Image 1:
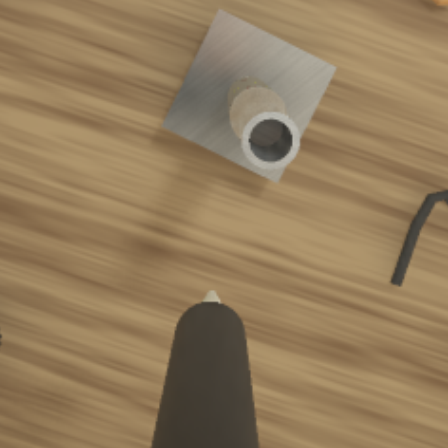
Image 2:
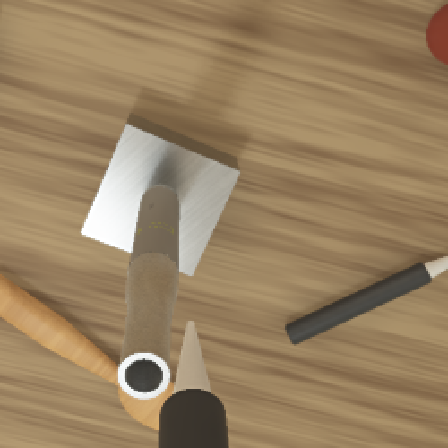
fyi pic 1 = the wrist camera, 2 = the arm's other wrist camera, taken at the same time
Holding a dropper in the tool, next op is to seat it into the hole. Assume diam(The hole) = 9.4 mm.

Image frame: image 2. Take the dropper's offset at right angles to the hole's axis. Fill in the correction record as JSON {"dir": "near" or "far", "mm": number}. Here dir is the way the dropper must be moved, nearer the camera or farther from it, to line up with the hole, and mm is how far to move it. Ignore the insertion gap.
{"dir": "far", "mm": 27}

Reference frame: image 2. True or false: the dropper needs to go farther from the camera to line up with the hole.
True

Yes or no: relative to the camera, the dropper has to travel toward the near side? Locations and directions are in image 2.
No

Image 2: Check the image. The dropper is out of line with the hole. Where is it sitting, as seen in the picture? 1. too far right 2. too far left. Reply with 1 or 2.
1

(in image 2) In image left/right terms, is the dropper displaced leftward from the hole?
No

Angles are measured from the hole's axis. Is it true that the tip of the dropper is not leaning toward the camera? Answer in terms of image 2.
No

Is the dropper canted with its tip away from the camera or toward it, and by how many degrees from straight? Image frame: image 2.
Tip toward the camera, 5°

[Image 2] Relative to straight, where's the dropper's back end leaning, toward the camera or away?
It's leaning away from the camera.
